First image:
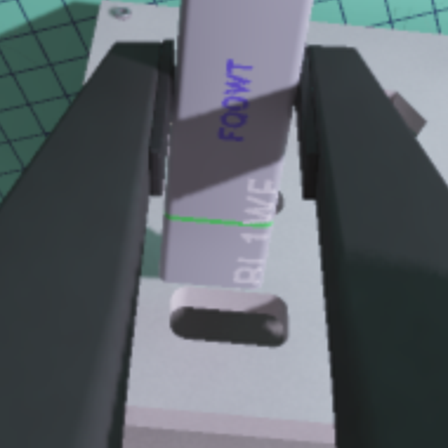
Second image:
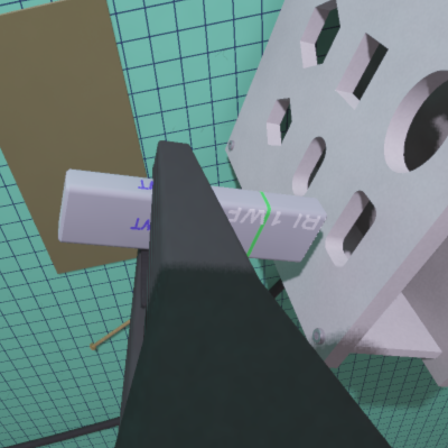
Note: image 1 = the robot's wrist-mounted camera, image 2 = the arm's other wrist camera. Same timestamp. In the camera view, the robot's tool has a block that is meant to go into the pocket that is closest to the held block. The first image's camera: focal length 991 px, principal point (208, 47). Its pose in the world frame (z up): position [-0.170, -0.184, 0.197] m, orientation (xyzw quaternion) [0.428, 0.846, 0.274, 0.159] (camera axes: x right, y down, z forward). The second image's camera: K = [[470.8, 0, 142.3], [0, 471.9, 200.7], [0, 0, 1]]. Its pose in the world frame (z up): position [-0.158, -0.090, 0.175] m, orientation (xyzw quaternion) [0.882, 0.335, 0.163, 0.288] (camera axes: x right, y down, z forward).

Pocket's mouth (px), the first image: (229, 316)
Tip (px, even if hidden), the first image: (210, 269)
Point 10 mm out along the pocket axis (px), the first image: (236, 276)
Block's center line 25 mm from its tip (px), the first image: (224, 159)
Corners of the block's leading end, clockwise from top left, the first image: (165, 250), (257, 258), (257, 289), (162, 281)
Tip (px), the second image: (309, 230)
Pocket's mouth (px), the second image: (348, 229)
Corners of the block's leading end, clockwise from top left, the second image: (317, 199), (327, 216), (301, 261), (292, 243)
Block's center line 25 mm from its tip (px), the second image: (217, 221)
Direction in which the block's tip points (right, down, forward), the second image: [0.97, 0.10, 0.22]
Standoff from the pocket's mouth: 0.80 cm
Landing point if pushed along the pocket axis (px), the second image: (336, 234)
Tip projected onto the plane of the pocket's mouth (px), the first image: (205, 301)

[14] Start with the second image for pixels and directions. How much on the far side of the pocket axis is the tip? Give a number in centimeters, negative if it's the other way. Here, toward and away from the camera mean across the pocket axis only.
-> 0.46

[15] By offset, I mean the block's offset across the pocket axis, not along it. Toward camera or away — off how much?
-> 4.6 mm away from the camera.

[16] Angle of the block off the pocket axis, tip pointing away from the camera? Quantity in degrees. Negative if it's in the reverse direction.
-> 0

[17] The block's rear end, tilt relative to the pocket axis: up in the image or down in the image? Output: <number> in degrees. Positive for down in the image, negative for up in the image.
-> 1

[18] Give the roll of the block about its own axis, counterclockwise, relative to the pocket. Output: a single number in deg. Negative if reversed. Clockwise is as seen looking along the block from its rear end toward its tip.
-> 0

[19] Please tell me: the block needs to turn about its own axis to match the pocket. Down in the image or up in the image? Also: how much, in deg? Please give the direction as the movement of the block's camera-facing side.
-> 0°

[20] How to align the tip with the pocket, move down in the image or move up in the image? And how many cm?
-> 0.16 cm up

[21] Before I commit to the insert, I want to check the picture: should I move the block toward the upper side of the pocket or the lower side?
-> Move it toward the upper side in the picture.
